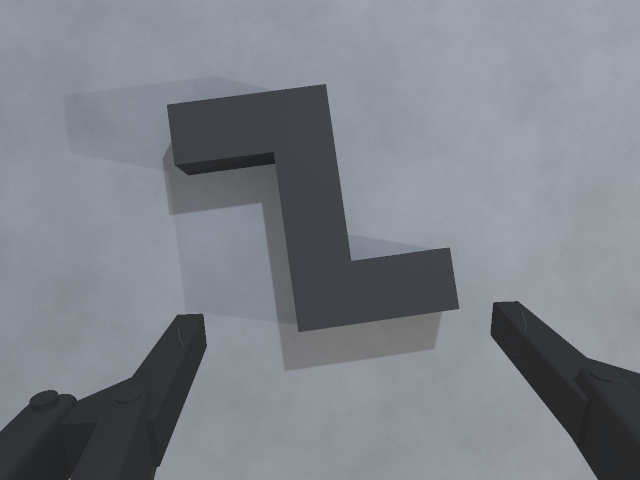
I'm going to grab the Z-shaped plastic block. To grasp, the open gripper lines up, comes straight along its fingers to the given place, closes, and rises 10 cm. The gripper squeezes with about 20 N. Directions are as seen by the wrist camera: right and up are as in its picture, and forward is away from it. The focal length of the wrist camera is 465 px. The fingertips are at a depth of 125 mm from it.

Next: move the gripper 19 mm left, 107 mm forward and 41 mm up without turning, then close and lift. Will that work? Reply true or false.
true

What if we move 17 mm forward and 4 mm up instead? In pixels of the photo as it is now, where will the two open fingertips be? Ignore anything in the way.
[219, 308] and [471, 298]

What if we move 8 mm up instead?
[205, 299] and [491, 287]

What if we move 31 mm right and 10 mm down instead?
[322, 367] and [606, 354]

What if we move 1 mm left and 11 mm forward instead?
[211, 323] and [474, 312]

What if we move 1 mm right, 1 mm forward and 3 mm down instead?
[209, 340] and [493, 328]

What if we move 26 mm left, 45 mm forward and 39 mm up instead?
[163, 198] and [374, 191]

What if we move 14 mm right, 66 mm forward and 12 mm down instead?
[278, 327] and [465, 320]

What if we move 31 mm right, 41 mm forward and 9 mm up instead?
[322, 281] and [536, 273]
